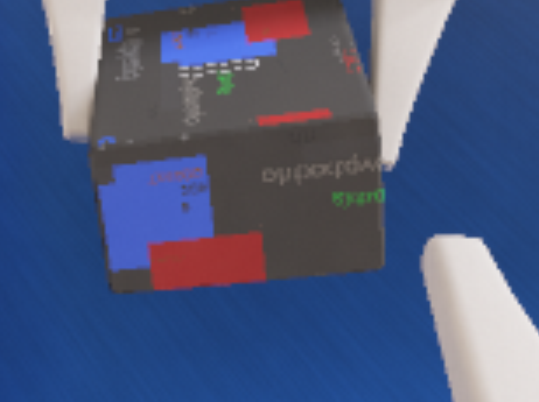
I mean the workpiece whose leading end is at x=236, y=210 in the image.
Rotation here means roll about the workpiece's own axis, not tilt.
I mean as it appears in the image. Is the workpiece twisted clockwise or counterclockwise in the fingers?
Counterclockwise

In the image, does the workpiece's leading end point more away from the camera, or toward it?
Toward

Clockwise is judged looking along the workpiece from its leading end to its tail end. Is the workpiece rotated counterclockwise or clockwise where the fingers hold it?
Counterclockwise

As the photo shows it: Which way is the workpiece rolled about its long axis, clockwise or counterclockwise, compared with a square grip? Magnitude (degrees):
14° counterclockwise
